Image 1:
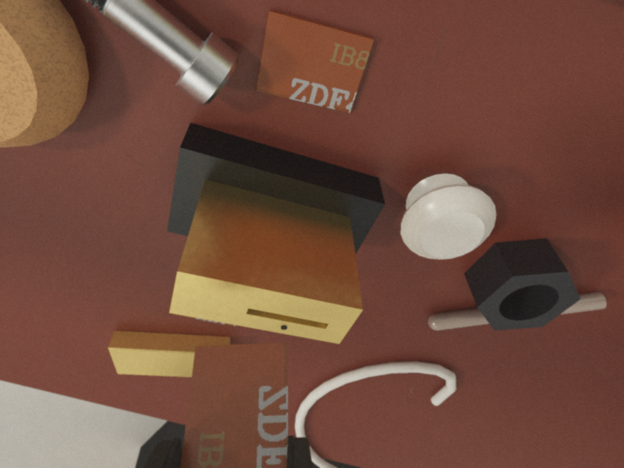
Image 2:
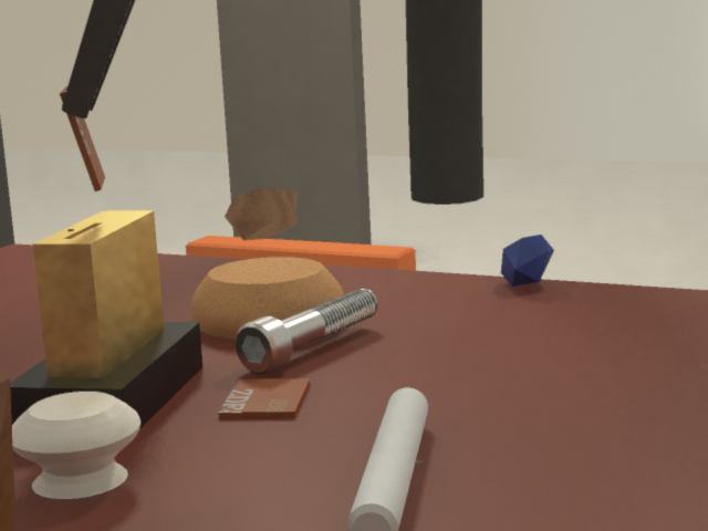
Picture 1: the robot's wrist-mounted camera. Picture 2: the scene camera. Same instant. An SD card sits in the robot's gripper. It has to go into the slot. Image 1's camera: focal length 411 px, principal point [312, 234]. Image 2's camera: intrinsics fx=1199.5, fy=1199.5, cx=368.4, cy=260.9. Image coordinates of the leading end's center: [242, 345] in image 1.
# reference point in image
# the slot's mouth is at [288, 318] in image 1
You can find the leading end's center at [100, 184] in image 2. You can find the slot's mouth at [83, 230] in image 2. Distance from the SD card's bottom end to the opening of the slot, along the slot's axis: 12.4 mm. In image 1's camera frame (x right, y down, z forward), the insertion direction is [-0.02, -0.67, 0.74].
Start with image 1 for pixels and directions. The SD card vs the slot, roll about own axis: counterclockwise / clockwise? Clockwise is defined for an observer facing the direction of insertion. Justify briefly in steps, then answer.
Across its leading end, its midline runs from [196, 347] to [287, 343]
Matched to the slot, that would run from [195, 341] to [286, 348]
So it's rolled about 20° counterclockwise
Answer: counterclockwise

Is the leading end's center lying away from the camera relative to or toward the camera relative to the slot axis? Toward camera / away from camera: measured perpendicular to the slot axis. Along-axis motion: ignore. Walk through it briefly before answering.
Image 1: leading end at [242, 345], slot at [288, 318]
Image 2: leading end at [100, 184], slot at [83, 230]
Let g be the gap along the axis, d the offset away from image 1's camera, and s the offset to the right in image 1
s ≈ -12.1 mm
In image 1 it looks 7.0 mm out along the axis: 0.81 g + 0.59 d + 0.04 s = 7.0
In image 2 it looks 6.8 mm across the axis (right is positive): -0.98 d - 0.21 s = 6.8
Solving: g = 12.4 mm, d = -4.3 mm
Answer: toward

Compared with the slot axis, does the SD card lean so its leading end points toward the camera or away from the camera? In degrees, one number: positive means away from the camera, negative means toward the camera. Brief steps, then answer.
If it were straight, the SD card would be seen about 58° from end-on
It's seen about 71° from end-on
Its back end leans 71 - 58 = 13° away from the camera, so its leading end points toward the camera
Answer: -13

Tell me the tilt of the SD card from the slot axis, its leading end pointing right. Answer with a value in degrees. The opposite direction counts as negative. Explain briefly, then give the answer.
Leading end at [242, 345]
20 mm back along its center line: [237, 428]
If it were straight, that would be at [232, 422]
The difference has a component of 4.0 px right
At about 4.36 px/mm, that's 4.0 / 4.36 = 0.9 mm
Its back end leans asin(0.9 / 20) = 3° that way, so its leading end points left
Answer: -3
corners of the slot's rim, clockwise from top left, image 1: [248, 308], [328, 323], [325, 329], [246, 313]
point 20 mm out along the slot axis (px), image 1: [286, 382]
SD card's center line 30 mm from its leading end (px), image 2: [68, 95]
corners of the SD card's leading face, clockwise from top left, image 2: [99, 179], [105, 177], [101, 190], [94, 192]
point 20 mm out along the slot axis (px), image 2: [76, 167]
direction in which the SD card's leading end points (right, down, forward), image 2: [0.28, 0.92, 0.27]
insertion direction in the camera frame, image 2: [0.05, 0.97, 0.22]
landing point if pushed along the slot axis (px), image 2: [104, 222]
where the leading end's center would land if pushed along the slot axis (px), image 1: [246, 307]
